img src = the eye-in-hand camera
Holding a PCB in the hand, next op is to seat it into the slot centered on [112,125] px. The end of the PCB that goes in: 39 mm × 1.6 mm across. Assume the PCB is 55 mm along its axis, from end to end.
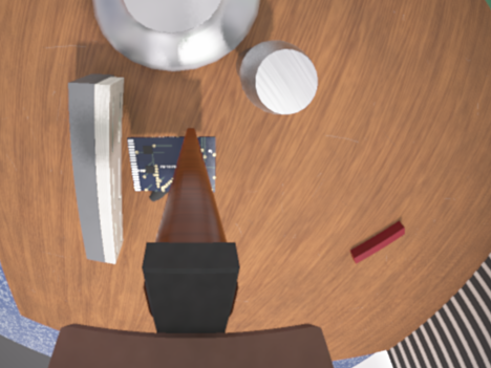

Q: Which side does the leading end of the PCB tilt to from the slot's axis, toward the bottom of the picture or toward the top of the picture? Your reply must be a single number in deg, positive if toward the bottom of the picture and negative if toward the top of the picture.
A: 7
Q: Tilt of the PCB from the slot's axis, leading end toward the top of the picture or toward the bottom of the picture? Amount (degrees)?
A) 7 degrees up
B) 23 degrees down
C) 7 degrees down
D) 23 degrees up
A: C
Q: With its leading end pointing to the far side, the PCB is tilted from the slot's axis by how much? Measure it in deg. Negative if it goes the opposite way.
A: 7
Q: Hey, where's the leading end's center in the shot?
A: (131, 165)
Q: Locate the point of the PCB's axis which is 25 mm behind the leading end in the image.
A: (168, 165)
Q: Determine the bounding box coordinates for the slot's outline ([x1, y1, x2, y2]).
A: [112, 97, 114, 152]
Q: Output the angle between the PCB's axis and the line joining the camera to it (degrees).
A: 72
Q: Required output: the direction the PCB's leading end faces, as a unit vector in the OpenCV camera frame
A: [-1.00, -0.01, 0.09]
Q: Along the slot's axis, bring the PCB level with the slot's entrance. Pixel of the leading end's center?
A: (107, 162)
